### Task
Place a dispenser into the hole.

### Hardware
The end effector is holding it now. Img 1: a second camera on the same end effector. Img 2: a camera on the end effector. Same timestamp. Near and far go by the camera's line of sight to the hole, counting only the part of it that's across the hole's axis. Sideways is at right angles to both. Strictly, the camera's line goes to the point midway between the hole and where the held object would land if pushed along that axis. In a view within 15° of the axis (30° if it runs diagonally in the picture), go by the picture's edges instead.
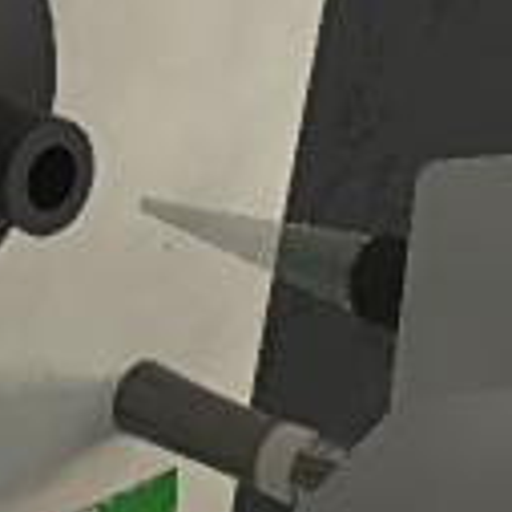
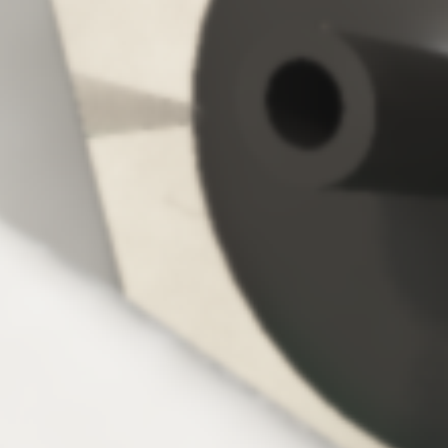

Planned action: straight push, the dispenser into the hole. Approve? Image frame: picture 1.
Not yet. Shift the dispenser 0.9 mm toward the bottom of the picture and 2.3 mm away from the viewer. Then push it straight in.
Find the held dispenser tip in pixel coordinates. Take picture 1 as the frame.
(143, 203)
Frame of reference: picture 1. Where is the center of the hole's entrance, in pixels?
(52, 178)
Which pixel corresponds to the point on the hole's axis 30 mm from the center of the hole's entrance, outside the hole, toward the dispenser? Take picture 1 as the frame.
(276, 261)
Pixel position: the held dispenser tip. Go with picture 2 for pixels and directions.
(195, 114)
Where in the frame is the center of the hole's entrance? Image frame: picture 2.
(303, 103)
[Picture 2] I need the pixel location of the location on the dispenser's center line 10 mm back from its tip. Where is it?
(122, 109)
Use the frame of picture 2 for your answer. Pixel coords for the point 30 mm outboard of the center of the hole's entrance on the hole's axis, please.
(105, 74)
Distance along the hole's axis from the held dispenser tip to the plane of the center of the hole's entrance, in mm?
14.9 mm
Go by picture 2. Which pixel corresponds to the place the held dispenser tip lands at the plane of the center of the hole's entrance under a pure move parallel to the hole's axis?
(287, 126)
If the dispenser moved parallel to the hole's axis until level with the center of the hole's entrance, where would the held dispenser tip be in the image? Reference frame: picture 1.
(40, 164)
